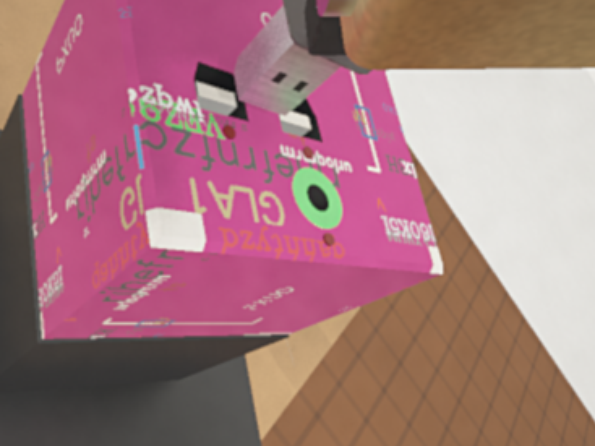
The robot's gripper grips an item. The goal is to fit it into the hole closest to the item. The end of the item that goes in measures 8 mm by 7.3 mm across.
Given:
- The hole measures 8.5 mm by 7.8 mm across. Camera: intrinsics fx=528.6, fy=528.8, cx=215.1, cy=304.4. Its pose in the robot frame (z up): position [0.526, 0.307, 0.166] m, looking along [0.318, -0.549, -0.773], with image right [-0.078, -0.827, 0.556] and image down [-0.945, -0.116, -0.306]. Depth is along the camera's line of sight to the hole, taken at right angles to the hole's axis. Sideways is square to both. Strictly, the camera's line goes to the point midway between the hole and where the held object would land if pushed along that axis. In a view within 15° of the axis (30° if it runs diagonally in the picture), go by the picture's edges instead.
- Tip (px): (257, 86)
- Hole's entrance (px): (220, 91)
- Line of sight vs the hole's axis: 53°
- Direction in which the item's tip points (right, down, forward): [-0.56, 0.31, 0.77]
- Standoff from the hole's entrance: 3.9 mm
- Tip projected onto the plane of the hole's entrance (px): (240, 103)
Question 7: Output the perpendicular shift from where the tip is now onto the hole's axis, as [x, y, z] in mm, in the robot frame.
[0.8, 3.4, 0.0]
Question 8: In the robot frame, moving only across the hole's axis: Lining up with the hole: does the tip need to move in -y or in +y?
+y
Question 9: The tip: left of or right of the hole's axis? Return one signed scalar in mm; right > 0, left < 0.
3.2
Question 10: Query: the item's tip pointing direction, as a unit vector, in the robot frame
[0.00, 0.00, -1.00]
